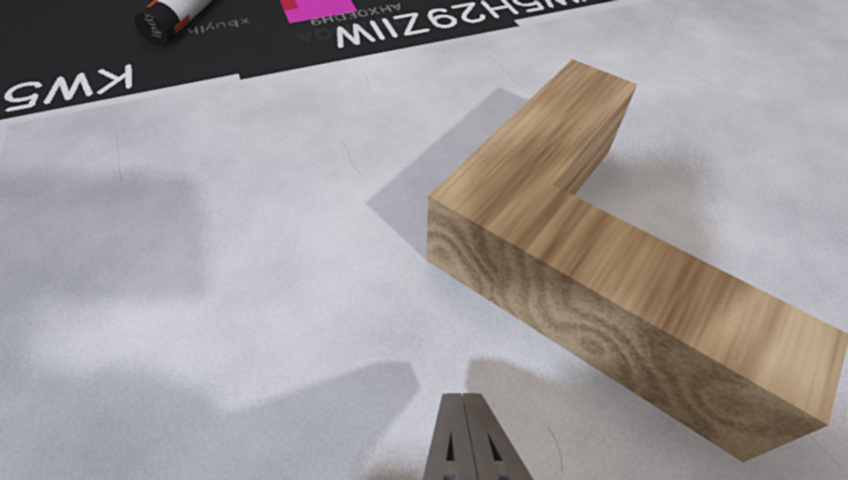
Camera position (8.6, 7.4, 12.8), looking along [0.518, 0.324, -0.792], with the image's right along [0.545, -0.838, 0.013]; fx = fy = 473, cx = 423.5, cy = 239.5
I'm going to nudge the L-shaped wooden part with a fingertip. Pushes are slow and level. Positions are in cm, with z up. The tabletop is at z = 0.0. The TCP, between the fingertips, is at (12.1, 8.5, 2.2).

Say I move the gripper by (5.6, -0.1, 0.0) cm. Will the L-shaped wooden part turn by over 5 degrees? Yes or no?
No

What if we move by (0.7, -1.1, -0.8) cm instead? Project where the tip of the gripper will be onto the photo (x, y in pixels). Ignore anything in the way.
(511, 418)

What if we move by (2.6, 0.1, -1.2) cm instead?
(502, 338)

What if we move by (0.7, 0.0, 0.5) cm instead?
(479, 371)
